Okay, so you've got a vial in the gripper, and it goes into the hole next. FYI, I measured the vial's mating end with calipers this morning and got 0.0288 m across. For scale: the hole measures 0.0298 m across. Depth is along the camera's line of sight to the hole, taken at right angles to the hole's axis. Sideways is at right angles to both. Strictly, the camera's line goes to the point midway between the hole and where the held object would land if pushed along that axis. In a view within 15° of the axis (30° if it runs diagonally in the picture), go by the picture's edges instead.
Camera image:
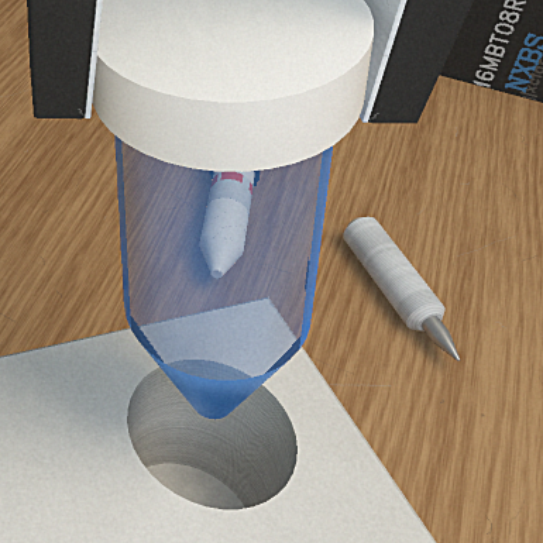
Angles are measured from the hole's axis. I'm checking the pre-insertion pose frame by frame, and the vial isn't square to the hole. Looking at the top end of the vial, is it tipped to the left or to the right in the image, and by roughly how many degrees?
To the left, about 8°
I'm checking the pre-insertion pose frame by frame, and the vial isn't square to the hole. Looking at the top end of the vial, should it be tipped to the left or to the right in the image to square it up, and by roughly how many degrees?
To the right, about 8°
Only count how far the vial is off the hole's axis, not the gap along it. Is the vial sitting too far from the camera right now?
Yes
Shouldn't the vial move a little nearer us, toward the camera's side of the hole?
Yes
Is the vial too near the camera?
No
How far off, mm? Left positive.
1.0 mm
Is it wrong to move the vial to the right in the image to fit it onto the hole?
No
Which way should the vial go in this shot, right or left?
It should go right.
